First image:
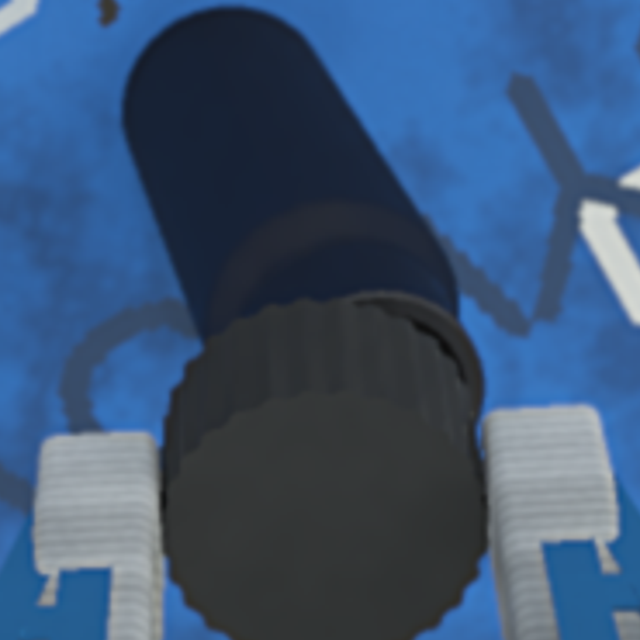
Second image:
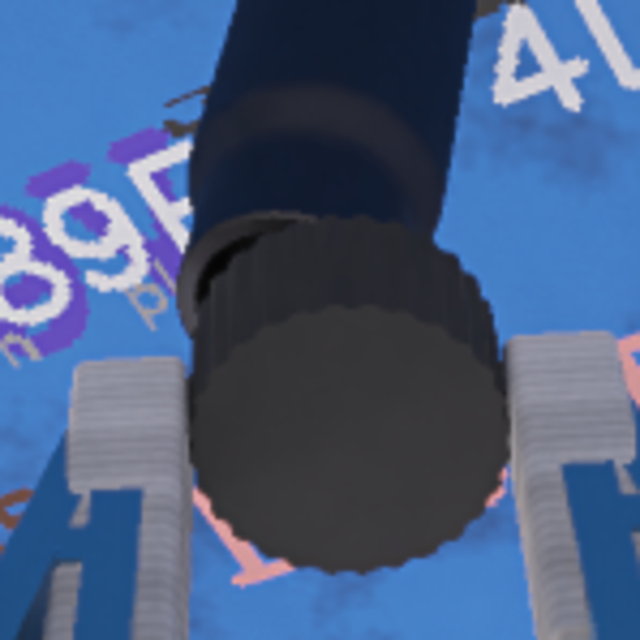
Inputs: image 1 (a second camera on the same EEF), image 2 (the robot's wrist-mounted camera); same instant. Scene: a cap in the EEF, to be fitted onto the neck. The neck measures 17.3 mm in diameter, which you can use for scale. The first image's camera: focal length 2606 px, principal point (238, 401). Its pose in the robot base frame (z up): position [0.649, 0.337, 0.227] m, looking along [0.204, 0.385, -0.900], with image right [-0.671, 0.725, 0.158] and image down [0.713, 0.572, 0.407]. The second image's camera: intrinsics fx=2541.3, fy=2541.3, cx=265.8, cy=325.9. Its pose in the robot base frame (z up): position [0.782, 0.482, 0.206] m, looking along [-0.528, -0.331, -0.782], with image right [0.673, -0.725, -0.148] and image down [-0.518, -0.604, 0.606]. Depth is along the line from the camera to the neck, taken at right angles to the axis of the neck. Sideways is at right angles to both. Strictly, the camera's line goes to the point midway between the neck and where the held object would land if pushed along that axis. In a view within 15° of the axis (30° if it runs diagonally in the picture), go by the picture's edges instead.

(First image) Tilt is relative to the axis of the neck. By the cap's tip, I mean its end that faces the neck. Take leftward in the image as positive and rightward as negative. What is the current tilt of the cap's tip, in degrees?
-10.7°
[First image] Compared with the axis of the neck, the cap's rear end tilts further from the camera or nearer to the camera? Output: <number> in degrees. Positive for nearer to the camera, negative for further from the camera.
-2.7
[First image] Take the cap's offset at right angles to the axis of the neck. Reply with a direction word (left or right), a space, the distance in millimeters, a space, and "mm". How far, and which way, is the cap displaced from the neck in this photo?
left 4.7 mm
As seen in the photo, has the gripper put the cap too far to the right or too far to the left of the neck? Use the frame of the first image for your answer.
It has put it too far to the left.
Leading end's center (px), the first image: (318, 435)
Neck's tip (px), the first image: (373, 401)
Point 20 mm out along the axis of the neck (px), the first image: (434, 522)
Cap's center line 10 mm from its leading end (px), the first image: (323, 511)
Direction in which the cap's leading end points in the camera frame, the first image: [0.00, -0.52, 0.86]
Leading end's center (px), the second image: (344, 349)
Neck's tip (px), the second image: (286, 307)
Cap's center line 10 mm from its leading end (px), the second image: (348, 423)
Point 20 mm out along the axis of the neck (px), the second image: (245, 480)
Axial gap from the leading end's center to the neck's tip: 0.47 cm
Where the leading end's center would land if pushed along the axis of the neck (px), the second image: (351, 311)
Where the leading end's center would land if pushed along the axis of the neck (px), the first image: (307, 408)
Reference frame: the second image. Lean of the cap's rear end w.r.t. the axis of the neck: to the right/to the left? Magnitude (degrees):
Right, 7.6°
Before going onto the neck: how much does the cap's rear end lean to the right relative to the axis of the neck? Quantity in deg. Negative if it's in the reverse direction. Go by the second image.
7.6
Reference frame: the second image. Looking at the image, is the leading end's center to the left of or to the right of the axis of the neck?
Right
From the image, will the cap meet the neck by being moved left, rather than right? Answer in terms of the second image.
Yes
